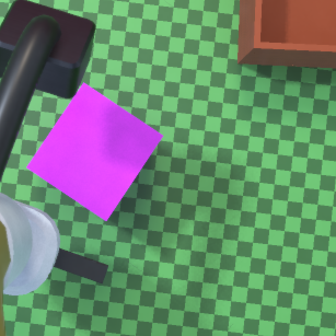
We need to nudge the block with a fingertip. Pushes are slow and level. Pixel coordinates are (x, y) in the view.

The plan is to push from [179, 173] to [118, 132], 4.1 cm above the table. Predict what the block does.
It slides, and turns counterclockwise by about 40° (seen from above).
